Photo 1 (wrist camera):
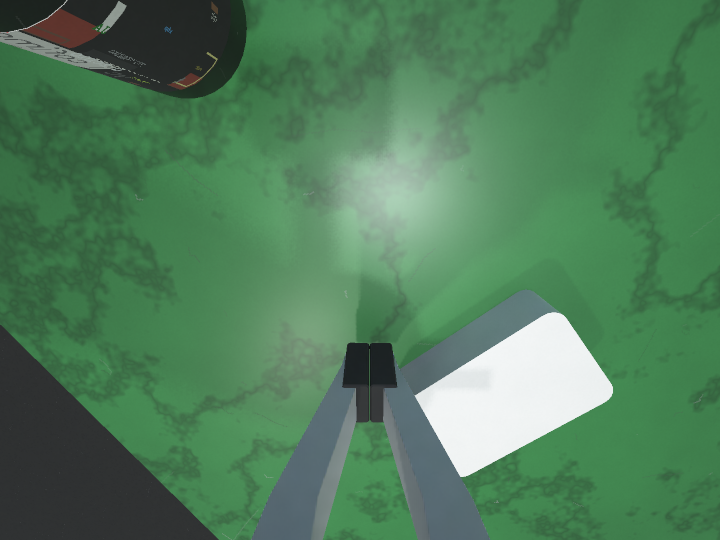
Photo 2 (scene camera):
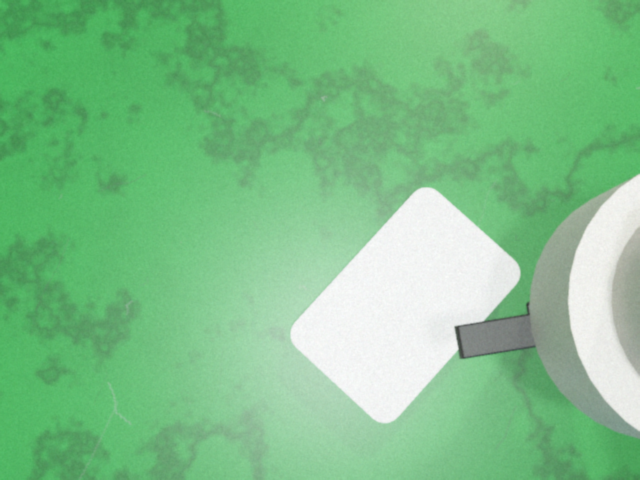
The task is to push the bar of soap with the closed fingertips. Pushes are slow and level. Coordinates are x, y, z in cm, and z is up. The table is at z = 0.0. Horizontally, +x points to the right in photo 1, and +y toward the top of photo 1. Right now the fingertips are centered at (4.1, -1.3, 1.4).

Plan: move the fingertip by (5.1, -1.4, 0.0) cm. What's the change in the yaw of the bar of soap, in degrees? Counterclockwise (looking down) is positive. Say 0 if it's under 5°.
18
